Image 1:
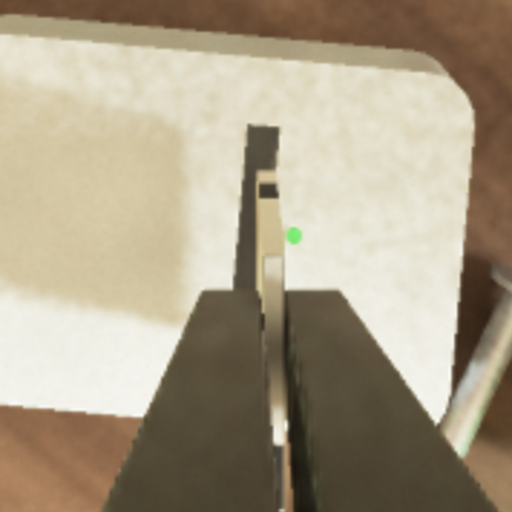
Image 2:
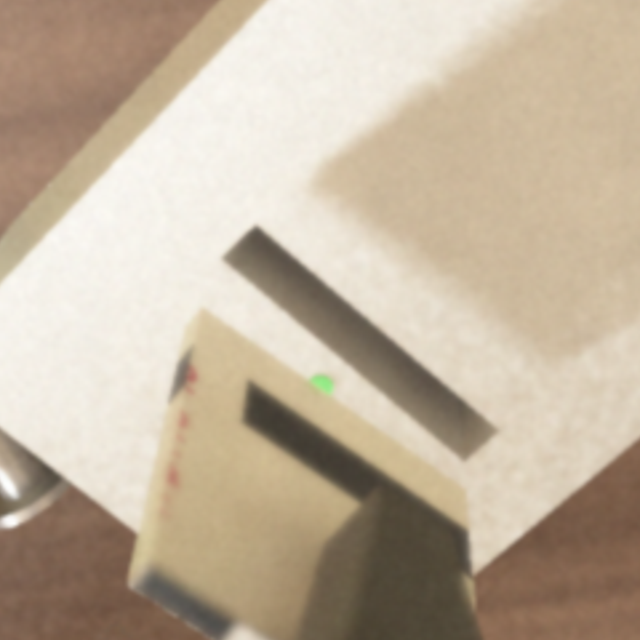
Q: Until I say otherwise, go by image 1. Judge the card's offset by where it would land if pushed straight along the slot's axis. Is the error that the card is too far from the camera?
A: Yes

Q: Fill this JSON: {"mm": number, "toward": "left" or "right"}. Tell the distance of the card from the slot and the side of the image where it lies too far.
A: {"mm": 1.2, "toward": "right"}

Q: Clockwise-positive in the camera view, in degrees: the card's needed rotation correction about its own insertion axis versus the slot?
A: 5°
